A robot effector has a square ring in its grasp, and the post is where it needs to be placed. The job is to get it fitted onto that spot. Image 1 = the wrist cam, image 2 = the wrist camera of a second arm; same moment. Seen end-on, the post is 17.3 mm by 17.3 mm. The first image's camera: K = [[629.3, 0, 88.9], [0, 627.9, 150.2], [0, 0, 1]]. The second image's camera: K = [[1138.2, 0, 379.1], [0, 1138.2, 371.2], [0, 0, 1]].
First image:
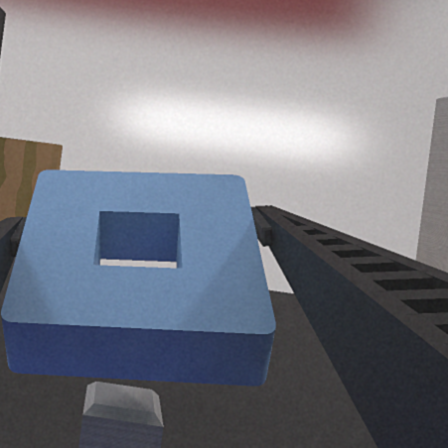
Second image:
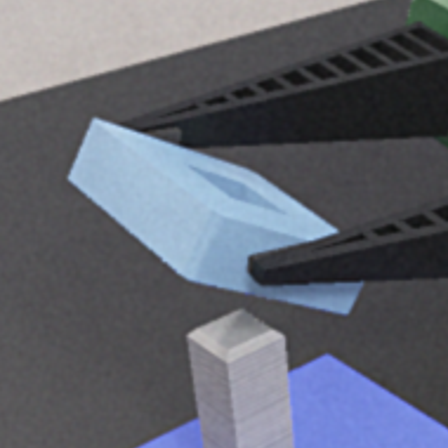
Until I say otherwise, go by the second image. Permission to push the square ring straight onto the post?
No. Swing the square ring's upper end 31° left and 13° to the near side, pivoting on its leading end. Shift the square ring 3 mm right and 2 mm to the far side. Then slide it straight on.
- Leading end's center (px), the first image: [137, 287]
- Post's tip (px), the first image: [124, 396]
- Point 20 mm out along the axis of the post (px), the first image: [135, 309]
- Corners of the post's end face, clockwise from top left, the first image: [96, 381], [151, 389], [154, 412], [93, 403]
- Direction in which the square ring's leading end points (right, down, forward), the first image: [0.03, 0.85, 0.53]
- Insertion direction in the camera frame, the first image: [-0.13, 0.99, 0.00]
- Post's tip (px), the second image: [234, 329]
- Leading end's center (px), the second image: [210, 247]
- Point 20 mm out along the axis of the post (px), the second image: [226, 257]
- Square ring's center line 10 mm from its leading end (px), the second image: [228, 209]
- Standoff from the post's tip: 24 mm
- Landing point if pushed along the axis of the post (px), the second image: [221, 335]
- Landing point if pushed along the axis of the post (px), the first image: [124, 389]
